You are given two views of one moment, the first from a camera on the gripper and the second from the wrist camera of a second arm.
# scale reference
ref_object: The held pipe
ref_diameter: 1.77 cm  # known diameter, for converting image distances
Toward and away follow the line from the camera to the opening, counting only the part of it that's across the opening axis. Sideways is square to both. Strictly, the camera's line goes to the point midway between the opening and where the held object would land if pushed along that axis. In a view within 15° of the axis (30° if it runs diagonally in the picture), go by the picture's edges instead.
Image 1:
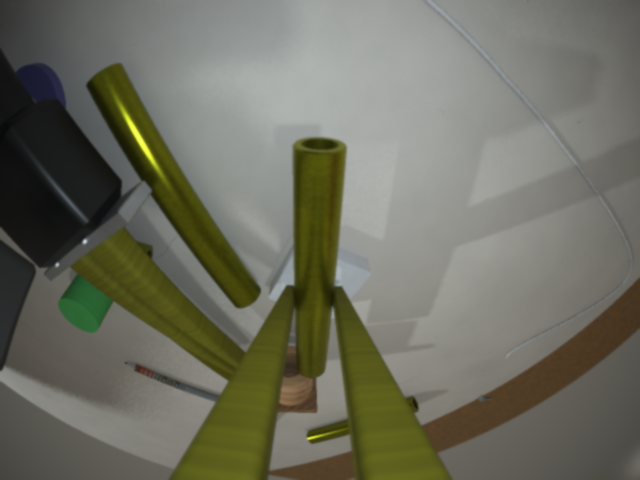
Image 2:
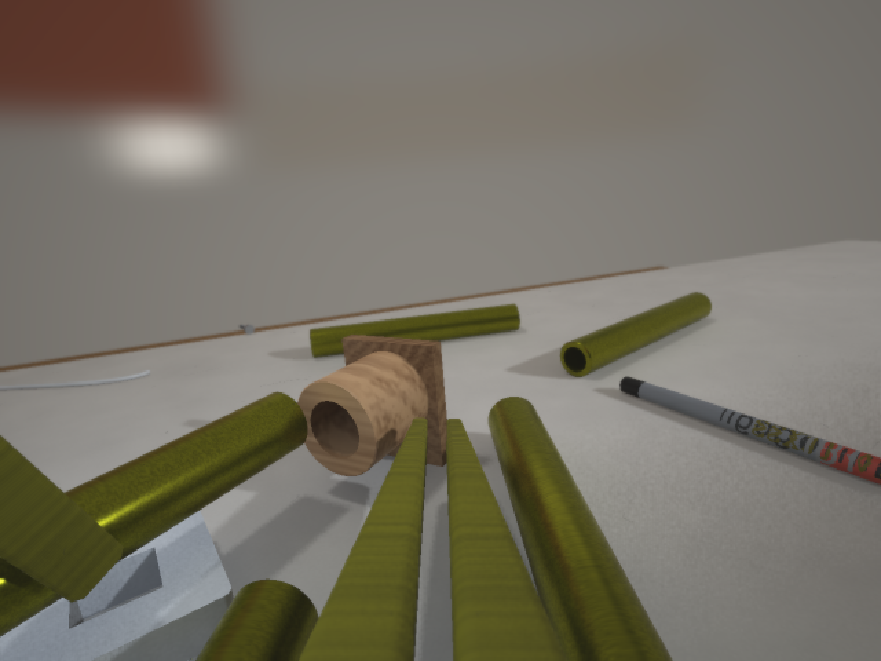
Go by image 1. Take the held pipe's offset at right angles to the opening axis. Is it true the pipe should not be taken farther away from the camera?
No
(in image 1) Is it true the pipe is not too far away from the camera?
Yes
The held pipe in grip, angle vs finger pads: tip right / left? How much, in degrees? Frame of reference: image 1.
1.0 degrees left
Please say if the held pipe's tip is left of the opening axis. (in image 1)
No
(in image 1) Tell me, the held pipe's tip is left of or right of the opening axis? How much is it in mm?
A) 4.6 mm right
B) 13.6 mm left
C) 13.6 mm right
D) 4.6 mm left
C
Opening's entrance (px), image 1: (288, 365)
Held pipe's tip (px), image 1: (311, 365)
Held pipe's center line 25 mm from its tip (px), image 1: (312, 341)
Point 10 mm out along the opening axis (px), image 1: (287, 356)
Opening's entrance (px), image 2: (334, 430)
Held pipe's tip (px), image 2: (284, 420)
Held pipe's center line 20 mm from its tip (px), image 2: (227, 452)
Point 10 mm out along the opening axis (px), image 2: (309, 445)
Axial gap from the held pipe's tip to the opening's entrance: 5.2 mm
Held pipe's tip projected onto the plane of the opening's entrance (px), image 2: (297, 413)
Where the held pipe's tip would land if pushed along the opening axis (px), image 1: (311, 370)
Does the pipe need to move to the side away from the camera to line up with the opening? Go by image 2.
No
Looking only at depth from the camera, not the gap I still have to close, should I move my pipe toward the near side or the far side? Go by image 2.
Toward the near side.
